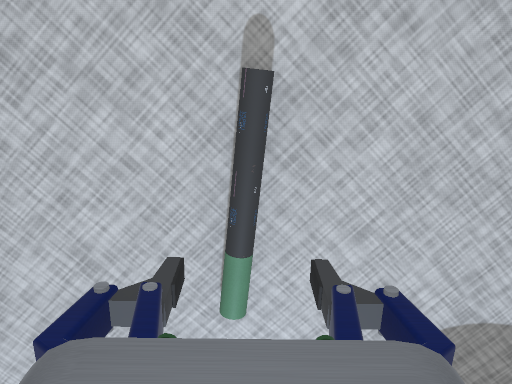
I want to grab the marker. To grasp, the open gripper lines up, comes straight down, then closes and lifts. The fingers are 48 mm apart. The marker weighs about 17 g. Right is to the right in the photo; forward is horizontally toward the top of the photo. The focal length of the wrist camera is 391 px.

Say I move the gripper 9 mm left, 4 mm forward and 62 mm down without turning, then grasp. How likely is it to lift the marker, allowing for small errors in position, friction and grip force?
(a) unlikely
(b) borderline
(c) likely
a
